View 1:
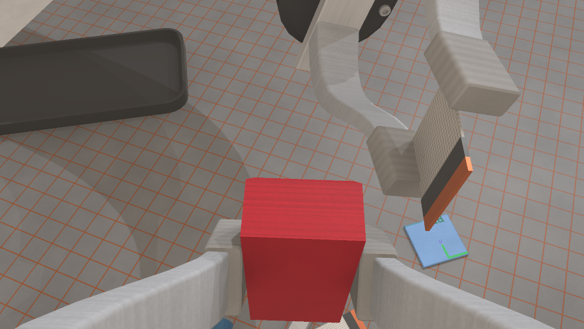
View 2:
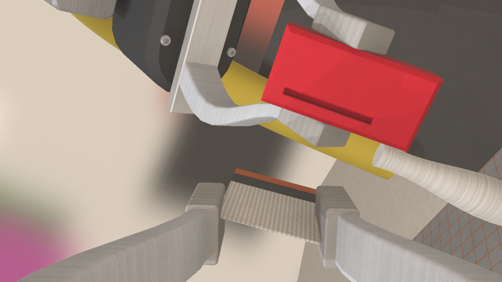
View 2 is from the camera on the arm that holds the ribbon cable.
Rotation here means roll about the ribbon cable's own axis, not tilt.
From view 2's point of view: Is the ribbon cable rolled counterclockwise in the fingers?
No
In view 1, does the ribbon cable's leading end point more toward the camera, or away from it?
Toward
